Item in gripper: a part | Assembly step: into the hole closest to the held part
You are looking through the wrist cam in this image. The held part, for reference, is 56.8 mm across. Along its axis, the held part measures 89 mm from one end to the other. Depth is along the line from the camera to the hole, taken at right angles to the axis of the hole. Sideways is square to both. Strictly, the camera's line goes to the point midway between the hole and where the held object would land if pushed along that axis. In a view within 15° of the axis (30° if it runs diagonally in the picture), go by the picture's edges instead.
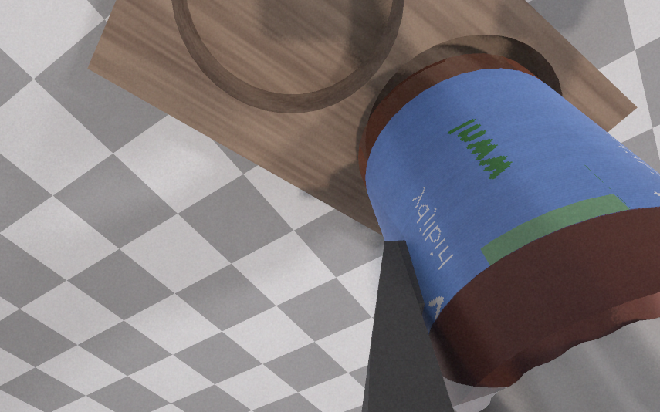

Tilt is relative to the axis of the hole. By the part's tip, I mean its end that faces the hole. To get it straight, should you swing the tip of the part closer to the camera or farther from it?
farther
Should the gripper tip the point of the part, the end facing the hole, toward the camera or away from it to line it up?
Away from it
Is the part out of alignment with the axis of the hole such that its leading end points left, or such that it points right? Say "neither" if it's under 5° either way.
neither
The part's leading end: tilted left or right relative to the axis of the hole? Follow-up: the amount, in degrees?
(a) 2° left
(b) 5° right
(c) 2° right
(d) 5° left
a
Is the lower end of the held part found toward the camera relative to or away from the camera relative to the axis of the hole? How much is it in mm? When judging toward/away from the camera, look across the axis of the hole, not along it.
toward, 3.8 mm
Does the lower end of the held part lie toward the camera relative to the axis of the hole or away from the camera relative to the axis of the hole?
toward
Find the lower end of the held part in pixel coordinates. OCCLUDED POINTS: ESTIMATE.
(448, 141)
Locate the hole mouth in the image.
(462, 133)
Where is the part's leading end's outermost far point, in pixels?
(480, 189)
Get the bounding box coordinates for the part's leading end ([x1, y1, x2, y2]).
[363, 58, 533, 205]
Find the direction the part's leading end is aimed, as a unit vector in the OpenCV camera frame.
[-0.13, -0.63, 0.77]
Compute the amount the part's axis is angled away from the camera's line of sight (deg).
42°
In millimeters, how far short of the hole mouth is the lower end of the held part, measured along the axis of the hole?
5.2 mm
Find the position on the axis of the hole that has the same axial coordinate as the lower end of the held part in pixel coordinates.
(467, 141)
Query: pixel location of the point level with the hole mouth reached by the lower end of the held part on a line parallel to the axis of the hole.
(443, 133)
